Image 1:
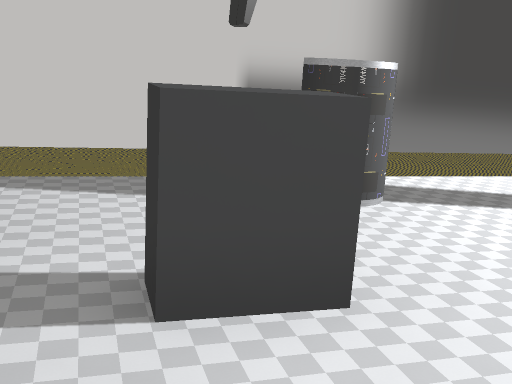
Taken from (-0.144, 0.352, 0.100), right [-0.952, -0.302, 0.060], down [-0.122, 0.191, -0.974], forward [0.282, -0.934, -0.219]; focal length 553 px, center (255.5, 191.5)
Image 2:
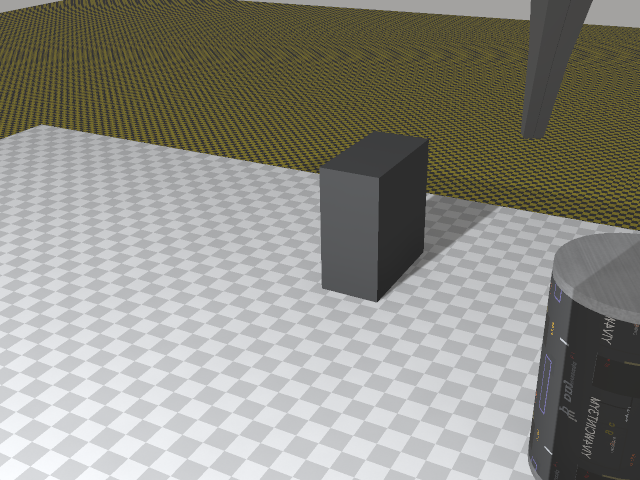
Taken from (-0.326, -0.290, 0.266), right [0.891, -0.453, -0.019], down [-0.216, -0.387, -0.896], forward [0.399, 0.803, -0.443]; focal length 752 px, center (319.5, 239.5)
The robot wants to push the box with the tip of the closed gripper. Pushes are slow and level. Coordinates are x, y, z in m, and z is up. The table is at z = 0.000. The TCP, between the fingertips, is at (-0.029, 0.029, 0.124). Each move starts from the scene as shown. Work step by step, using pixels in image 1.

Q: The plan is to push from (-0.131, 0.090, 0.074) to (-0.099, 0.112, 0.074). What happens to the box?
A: Center of mass: (249, 196)
Path: (397, 133) to (321, 131)
The line of the push goes through the center of mass.
That leaves almost no lever to turn it.
Answer: It slides along with almost no turn.

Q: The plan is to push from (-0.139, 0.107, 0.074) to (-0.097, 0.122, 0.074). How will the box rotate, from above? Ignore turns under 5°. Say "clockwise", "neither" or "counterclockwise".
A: Center of mass: (249, 196)
Path: (414, 140) to (310, 134)
The line of the push goes through the center of mass.
That leaves almost no lever to turn it.
Answer: neither
